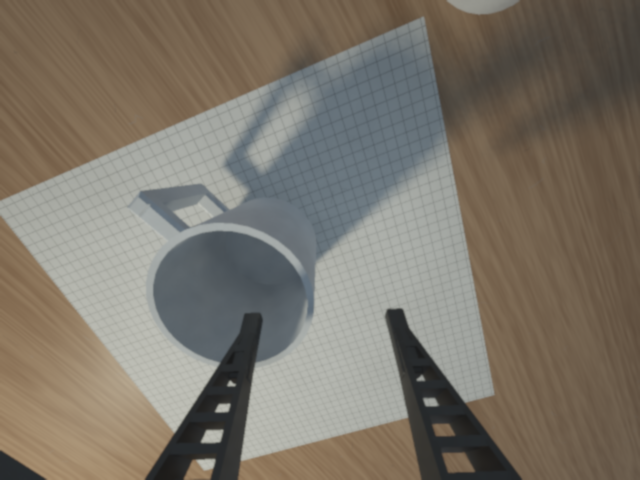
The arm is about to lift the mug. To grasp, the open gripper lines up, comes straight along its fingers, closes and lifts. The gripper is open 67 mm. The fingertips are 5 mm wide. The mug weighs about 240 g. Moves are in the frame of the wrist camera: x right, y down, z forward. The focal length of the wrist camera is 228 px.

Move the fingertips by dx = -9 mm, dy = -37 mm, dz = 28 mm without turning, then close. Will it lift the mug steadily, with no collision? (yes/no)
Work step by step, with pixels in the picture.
Open fingertips: (258, 247) and (359, 244)
Their height above the table: 51 mm
Way in: clear.
The fingers overlap it by 50 mm from their tips.
Width at the pads: 6 mm
Once gripped, the pads press on it about 10° from head-on.
Weight: about 240 g
Center of mass: (252, 256)
The pads can hold that.
Answer: yes

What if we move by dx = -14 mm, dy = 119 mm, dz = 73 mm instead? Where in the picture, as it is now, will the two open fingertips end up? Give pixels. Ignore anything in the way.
(267, 425) and (345, 422)

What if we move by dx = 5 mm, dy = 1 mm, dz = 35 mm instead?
(281, 300) and (377, 297)

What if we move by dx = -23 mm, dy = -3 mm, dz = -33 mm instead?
(184, 336) and (351, 331)

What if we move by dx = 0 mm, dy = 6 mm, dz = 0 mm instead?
(262, 327) and (385, 323)
